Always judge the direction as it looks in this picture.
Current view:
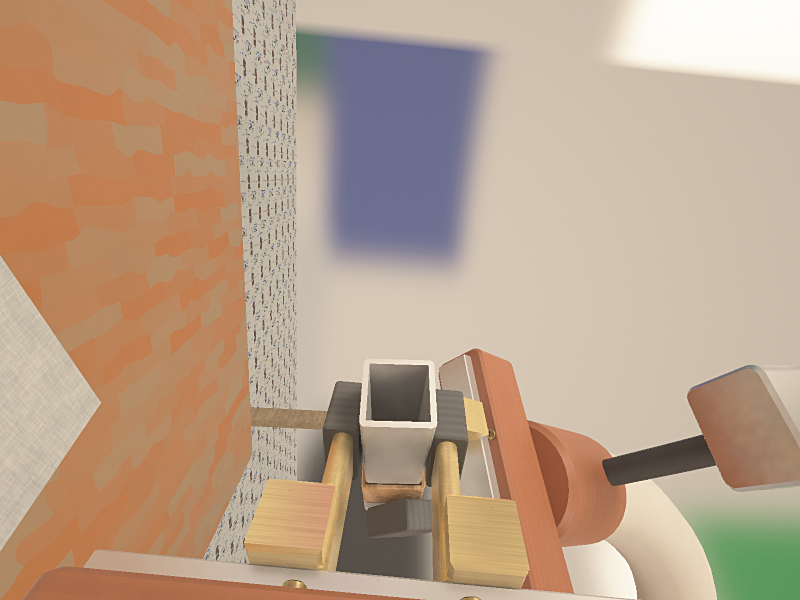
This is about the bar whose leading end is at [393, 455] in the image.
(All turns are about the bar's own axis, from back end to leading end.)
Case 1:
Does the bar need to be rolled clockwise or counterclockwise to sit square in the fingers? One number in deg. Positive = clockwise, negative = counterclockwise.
4

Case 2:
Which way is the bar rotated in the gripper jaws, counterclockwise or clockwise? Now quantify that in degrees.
4° counterclockwise
